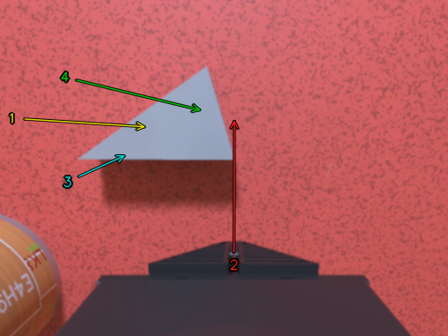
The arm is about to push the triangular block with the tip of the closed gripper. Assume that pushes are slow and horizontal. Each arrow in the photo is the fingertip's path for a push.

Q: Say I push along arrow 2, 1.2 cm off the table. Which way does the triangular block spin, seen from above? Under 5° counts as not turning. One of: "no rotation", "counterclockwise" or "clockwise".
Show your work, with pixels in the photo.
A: The push goes from (233, 252) to (234, 121).
In the photo, it goes mostly up.
The center of mass is at (177, 129).
The push's line passes right of the center of mass.
Pushing up, right of the center of mass, turns it counterclockwise.
Answer: counterclockwise
